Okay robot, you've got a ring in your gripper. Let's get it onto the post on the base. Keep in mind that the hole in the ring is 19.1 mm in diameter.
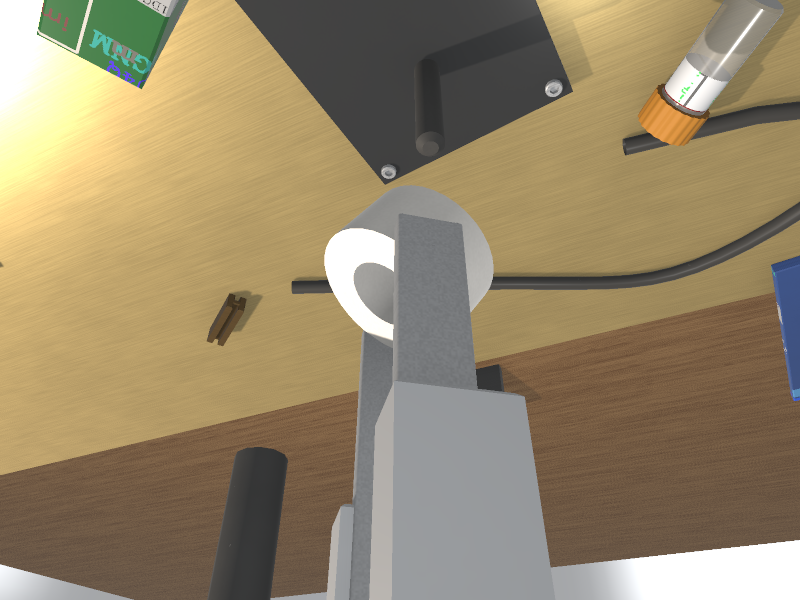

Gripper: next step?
Tilt the ring's back end 33 degrees right and 9 degrees to the far side, pivoting on its leading end. Move the ring 3.6 mm to the near side. Then guide it straight on.
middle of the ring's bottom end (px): [430, 249]
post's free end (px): [430, 148]
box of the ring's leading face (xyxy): [373, 184, 494, 305]
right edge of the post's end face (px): [438, 147]
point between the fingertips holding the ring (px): [406, 283]
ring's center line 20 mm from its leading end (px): [387, 292]
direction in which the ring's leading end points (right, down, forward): [0.56, -0.59, 0.58]
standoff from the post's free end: 38.7 mm
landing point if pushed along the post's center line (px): [426, 158]
